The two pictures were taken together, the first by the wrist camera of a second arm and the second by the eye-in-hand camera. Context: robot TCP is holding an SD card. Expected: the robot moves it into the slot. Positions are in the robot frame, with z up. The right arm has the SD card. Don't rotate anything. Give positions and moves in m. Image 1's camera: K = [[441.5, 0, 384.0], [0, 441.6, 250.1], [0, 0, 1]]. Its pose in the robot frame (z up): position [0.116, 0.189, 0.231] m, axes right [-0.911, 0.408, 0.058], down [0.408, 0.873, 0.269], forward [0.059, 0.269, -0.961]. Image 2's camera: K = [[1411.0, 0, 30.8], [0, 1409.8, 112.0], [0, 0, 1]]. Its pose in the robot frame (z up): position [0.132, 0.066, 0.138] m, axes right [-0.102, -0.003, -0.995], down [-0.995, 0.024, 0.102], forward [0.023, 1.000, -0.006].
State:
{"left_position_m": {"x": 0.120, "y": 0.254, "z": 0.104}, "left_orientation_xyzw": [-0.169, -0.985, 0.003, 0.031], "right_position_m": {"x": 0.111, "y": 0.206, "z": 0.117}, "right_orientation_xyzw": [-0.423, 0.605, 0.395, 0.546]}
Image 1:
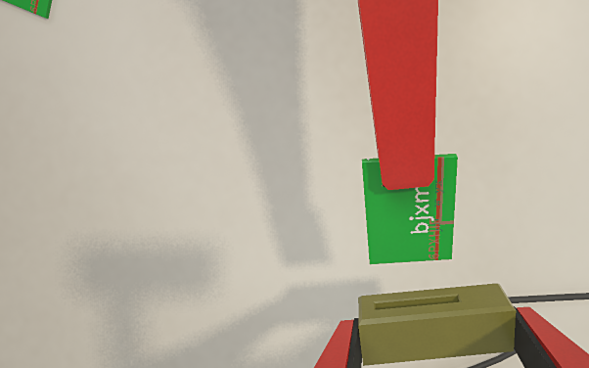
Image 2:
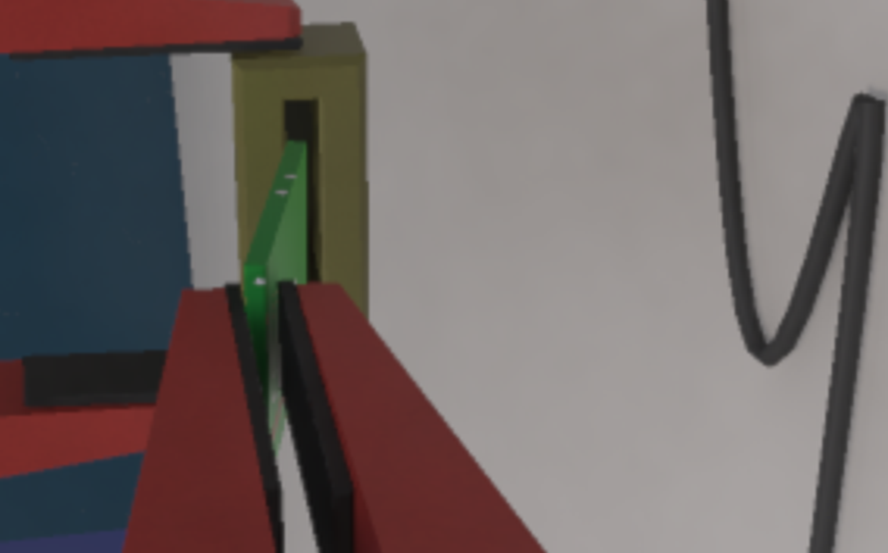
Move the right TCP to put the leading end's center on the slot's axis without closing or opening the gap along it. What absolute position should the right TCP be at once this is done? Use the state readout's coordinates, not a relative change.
{"x": 0.110, "y": 0.206, "z": 0.115}
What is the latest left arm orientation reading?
[-0.169, -0.985, 0.003, 0.031]
